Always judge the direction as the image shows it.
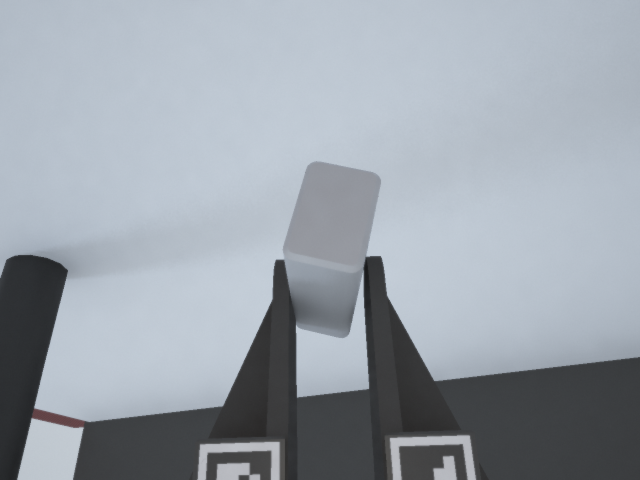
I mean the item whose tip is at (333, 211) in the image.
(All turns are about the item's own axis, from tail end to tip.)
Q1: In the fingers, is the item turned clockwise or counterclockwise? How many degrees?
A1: 15° clockwise
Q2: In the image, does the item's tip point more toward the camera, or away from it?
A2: toward
